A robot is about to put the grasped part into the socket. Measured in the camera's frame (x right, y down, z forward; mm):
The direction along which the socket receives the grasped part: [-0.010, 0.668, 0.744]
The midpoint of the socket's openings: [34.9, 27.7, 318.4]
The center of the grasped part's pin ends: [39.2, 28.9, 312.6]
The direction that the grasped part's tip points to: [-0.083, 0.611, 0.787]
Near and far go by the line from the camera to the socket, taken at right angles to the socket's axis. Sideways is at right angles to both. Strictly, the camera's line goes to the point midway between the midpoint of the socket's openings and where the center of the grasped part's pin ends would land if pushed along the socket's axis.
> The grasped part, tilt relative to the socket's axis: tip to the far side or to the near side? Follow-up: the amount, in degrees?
3 degrees to the far side

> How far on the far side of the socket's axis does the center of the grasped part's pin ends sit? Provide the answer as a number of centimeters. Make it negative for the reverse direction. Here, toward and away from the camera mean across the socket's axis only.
-0.4

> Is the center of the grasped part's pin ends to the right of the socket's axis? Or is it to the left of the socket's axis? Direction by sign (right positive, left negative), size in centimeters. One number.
0.5

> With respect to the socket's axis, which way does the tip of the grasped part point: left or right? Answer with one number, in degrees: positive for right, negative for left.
-5
